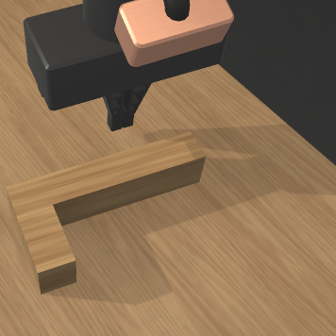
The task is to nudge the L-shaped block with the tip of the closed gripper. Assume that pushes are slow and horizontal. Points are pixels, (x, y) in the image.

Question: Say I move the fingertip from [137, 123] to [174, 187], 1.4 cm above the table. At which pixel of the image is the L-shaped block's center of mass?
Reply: [92, 199]

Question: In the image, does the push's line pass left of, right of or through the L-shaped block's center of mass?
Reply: Right of it

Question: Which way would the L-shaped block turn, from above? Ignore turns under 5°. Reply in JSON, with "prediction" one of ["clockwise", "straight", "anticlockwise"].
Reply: {"prediction": "clockwise"}
